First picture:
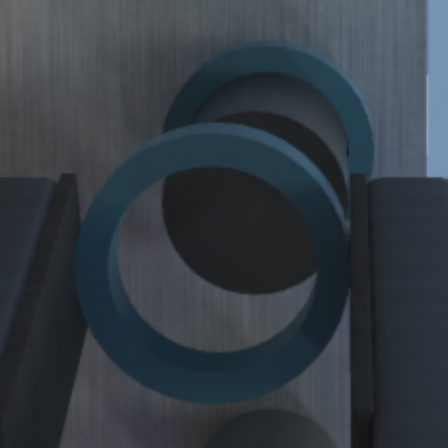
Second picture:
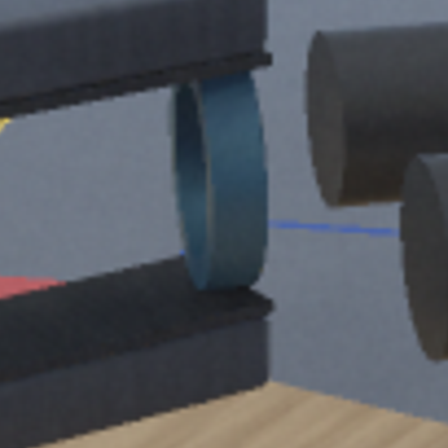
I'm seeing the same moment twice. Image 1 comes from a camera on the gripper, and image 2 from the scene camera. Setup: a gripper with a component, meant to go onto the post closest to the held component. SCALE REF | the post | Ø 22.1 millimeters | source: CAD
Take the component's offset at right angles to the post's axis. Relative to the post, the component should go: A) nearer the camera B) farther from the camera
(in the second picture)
B

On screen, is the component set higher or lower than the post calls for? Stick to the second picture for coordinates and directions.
lower

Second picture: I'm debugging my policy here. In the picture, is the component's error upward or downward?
Downward

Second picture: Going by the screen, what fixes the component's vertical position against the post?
Bring it higher
